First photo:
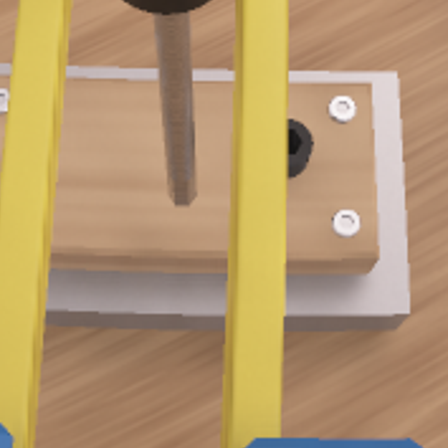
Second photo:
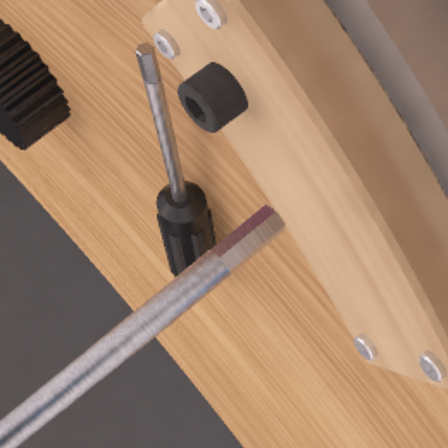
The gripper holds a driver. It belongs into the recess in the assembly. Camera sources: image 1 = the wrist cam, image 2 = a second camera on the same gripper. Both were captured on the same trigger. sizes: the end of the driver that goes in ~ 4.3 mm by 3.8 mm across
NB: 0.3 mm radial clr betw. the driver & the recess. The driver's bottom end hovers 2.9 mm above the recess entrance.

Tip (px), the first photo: [182, 195]
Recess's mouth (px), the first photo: [287, 142]
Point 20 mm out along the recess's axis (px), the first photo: [301, 94]
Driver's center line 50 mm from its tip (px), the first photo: [172, 25]
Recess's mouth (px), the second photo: [195, 110]
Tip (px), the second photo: [276, 216]
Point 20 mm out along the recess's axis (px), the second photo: [86, 191]
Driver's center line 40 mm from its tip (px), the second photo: [43, 405]
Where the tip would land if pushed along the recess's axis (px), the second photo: [292, 204]
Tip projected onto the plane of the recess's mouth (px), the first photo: [182, 201]

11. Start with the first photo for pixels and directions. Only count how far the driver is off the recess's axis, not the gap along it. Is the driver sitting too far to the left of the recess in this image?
Yes

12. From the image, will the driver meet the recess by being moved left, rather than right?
No

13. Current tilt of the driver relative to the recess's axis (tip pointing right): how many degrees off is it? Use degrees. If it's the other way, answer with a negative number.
4

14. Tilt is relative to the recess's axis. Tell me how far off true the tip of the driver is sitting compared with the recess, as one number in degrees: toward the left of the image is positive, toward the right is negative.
-4°

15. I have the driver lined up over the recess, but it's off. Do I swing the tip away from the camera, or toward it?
Away from the camera.

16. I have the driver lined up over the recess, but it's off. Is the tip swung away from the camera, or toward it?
Toward the camera.

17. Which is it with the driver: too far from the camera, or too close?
Too close to the camera, 13.0 mm.
